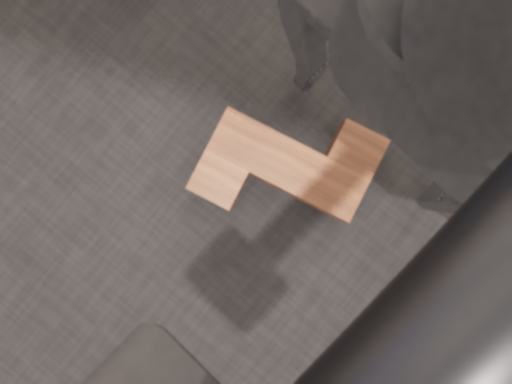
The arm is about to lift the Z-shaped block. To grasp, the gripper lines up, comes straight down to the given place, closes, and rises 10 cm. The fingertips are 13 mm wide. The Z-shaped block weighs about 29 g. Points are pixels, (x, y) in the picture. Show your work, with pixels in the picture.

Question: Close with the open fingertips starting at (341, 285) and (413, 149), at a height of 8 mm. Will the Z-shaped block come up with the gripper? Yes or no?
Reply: Way in: clear.
Between the pads: nothing. They close 7 mm to the side of it.
Answer: No
